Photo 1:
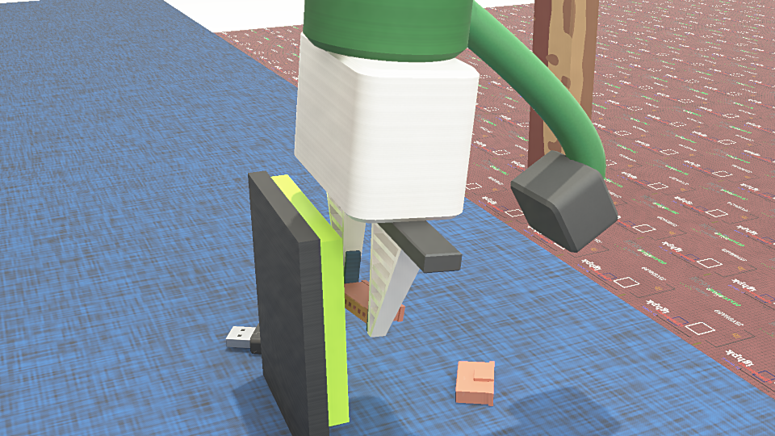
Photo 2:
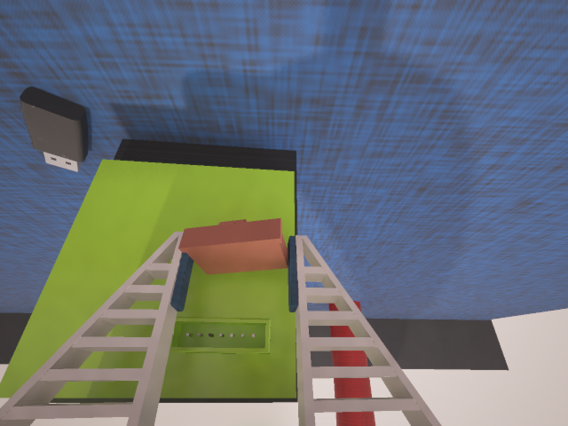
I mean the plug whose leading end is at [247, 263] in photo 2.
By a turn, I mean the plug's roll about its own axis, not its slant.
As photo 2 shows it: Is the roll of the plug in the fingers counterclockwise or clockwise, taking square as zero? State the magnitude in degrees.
2 degrees clockwise

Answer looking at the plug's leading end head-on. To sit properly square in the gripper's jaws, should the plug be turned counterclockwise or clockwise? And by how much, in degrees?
2 degrees clockwise
